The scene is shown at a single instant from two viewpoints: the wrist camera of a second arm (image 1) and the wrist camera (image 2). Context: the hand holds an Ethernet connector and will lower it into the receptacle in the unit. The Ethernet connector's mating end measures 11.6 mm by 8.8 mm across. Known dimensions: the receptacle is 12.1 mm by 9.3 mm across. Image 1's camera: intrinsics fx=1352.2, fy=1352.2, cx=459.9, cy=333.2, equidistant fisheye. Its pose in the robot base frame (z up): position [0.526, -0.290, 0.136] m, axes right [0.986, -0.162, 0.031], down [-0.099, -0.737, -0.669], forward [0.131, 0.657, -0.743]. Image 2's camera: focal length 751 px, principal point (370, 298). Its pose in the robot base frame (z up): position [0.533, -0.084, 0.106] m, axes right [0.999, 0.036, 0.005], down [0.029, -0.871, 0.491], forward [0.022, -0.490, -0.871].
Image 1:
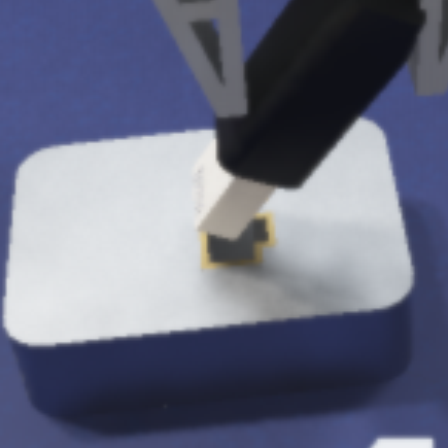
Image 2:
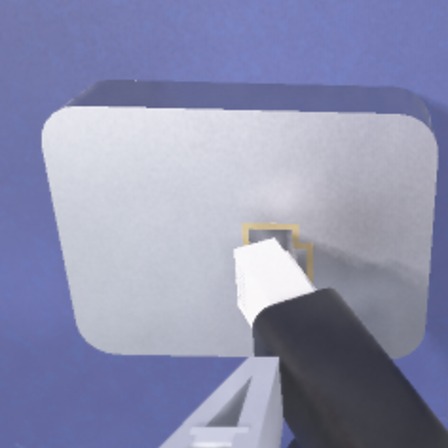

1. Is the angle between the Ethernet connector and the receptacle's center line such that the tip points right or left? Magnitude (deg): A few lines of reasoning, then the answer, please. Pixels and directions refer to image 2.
Tip at (255, 271)
30 mm back along its center line: (344, 401)
If it were straight, that would be at (224, 383)
The difference has a component of 122.9 px right
At about 7.81 px/mm, that's 122.9 / 7.81 = 15.7 mm
Its tail end leans asin(15.7 / 30) = 32° that way, so its tip points left
Final answer: Left, 32 degrees

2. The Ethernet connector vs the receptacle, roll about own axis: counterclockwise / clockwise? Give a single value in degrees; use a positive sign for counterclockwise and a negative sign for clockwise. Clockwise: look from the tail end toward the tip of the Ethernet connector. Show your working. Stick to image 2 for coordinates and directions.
Across its tip, its midline runs from (229, 279) to (281, 264)
Matched to the receptacle, that would run from (229, 279) to (281, 265)
So it's rolled about 1° counterclockwise
Final answer: 1

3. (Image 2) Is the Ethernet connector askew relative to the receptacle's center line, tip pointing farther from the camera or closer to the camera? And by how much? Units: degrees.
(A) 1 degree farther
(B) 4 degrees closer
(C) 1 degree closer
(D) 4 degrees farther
B

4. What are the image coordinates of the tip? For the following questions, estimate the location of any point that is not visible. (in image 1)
(213, 204)

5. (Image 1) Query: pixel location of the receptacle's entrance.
(230, 233)

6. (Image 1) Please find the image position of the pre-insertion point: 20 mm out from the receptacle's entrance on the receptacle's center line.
(217, 130)

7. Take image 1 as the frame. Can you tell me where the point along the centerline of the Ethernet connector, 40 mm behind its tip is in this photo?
(343, 34)

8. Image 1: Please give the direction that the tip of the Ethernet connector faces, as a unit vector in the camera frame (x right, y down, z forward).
[-0.54, 0.48, 0.69]

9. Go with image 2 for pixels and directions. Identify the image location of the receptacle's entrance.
(271, 262)

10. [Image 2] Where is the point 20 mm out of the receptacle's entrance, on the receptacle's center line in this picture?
(256, 326)

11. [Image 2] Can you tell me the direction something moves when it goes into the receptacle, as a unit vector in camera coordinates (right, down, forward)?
[0.00, -0.49, 0.87]

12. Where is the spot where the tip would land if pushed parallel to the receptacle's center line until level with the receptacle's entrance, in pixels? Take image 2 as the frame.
(259, 257)

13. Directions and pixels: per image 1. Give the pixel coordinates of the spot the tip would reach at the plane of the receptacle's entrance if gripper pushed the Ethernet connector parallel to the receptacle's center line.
(216, 230)

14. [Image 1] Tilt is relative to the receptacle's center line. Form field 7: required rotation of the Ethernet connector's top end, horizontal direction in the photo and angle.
Left, 29°

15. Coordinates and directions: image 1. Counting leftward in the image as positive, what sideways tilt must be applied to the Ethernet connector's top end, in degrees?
29°
